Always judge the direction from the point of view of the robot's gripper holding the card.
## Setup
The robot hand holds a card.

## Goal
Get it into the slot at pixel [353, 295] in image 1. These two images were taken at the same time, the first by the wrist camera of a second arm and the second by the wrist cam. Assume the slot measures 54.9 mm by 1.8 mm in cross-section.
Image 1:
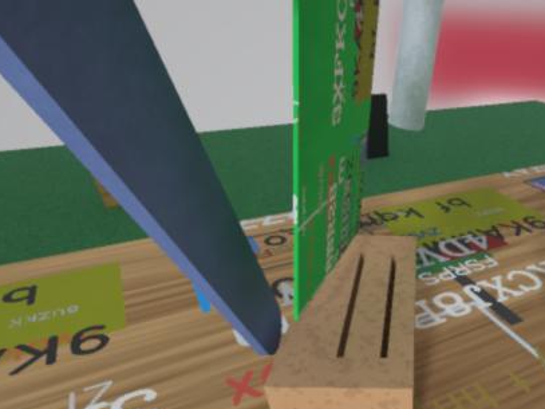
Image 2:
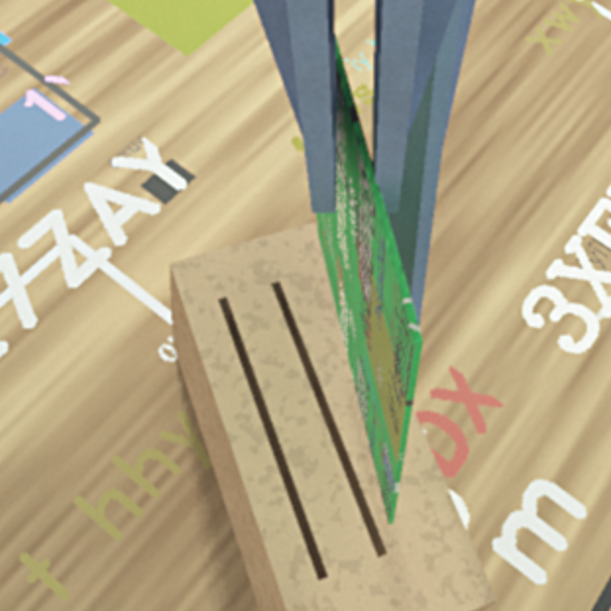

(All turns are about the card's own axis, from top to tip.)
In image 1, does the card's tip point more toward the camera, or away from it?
Away

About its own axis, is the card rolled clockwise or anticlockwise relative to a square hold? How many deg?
Anticlockwise, 13.4°

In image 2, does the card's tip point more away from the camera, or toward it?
Away
